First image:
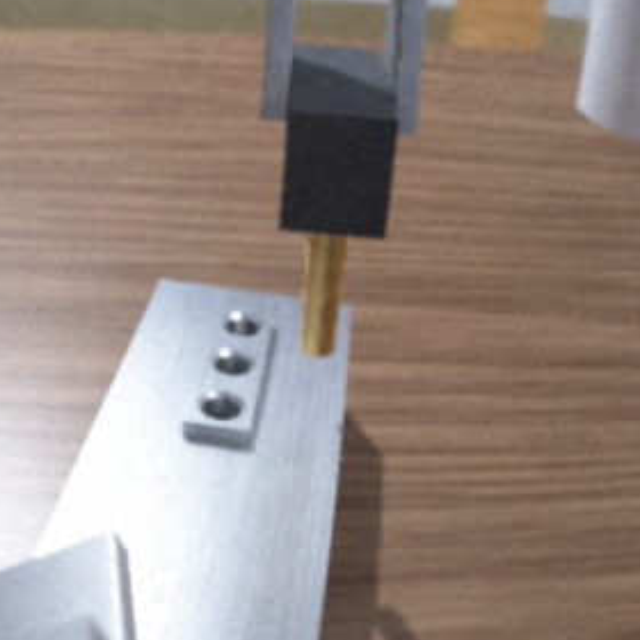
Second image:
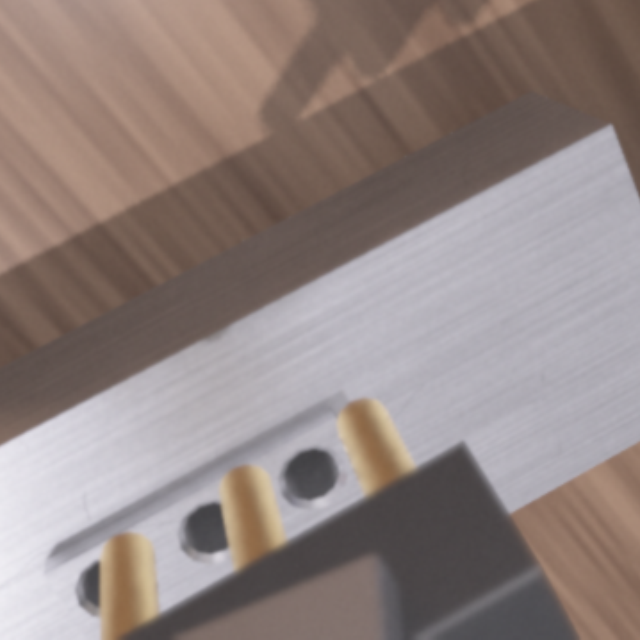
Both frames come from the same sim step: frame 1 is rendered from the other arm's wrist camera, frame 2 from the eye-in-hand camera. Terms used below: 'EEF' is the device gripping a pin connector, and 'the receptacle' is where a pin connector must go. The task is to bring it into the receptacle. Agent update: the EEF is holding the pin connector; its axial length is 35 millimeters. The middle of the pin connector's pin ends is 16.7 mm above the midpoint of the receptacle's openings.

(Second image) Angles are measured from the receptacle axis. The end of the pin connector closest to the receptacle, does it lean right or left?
It leans right.
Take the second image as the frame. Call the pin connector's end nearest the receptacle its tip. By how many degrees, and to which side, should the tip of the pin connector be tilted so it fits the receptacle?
2.2° to the left
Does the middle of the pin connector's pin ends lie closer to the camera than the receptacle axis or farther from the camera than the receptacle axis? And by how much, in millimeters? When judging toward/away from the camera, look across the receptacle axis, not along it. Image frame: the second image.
13.7 mm closer
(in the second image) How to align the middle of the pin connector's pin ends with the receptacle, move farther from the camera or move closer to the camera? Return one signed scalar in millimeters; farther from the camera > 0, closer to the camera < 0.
13.7
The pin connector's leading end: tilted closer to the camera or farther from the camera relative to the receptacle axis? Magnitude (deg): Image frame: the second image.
1.8° closer
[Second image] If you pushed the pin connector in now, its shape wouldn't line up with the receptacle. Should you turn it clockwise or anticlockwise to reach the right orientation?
Turn it clockwise.
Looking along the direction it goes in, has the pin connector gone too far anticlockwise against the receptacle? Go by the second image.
Yes
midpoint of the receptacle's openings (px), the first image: (232, 362)
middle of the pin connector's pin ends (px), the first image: (317, 306)
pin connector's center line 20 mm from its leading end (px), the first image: (330, 179)
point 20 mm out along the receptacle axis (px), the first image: (242, 254)
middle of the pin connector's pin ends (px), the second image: (245, 488)
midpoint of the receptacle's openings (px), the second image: (213, 532)
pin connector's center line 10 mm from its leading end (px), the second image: (260, 554)
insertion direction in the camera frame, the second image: [-0.23, -0.26, 0.94]
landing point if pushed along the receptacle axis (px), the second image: (220, 408)
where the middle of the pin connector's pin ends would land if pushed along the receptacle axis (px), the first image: (304, 398)
